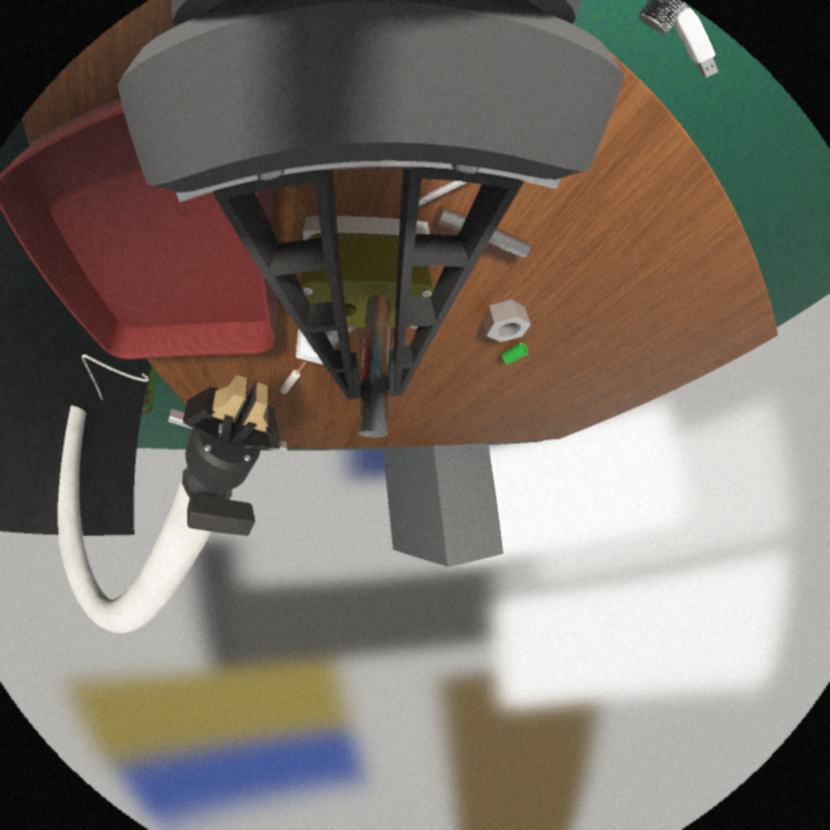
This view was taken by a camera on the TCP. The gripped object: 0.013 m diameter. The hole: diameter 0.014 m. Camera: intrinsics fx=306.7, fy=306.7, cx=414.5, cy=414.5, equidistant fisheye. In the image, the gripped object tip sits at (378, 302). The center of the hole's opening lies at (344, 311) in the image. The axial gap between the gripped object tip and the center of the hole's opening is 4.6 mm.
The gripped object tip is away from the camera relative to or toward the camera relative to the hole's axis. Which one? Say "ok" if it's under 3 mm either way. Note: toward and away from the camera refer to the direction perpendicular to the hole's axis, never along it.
toward
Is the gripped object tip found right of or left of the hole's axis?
right
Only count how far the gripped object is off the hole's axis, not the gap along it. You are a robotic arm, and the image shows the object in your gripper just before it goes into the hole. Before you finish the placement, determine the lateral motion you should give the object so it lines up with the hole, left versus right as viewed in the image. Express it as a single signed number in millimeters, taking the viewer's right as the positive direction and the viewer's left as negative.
-19.4 mm
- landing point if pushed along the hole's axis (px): (378, 296)
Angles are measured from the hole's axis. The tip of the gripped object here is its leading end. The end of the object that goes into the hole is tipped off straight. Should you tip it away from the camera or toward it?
away
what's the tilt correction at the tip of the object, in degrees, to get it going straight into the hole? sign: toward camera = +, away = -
-3°
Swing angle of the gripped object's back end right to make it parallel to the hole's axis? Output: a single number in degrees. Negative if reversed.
+5
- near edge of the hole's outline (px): (343, 303)
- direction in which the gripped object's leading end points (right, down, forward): [-0.01, -0.96, 0.28]
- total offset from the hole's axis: 23.1 mm
